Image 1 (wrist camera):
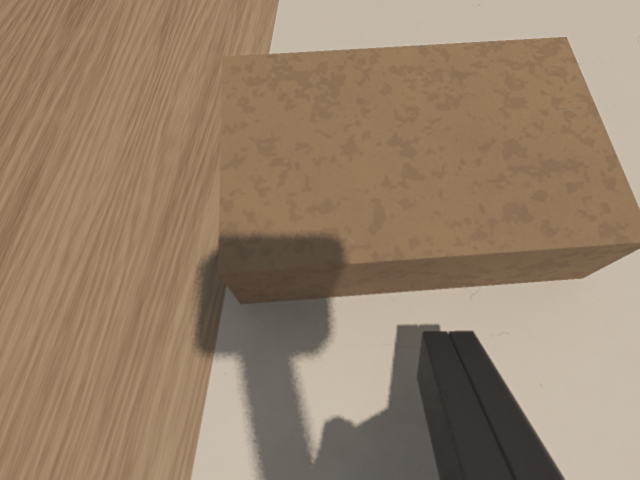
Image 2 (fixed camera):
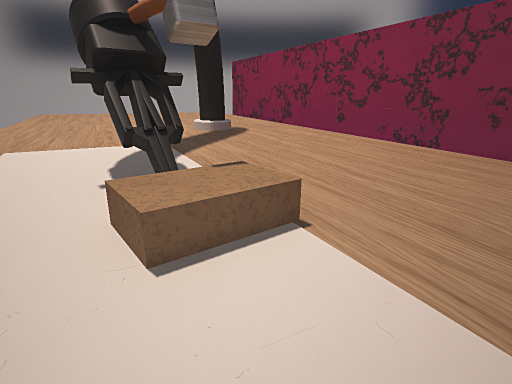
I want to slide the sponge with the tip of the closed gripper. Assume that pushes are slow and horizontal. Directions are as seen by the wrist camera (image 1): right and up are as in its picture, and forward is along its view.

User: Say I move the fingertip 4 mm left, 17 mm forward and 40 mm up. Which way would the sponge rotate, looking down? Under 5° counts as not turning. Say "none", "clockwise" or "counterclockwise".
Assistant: none

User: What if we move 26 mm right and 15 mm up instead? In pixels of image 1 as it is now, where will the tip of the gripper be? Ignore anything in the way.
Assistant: [550, 291]

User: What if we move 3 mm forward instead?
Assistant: [440, 351]
